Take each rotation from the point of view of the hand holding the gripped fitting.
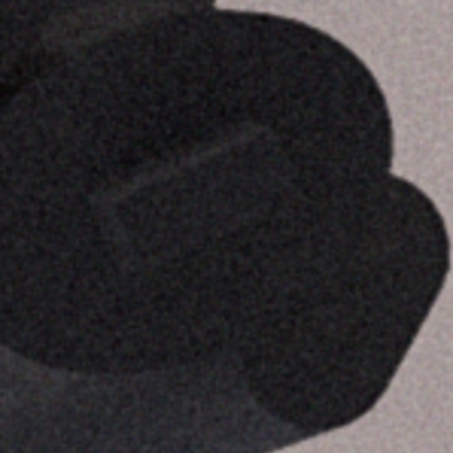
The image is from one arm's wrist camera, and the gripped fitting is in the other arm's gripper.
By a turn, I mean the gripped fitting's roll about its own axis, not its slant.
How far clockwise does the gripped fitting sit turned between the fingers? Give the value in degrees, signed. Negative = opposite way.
-31.6
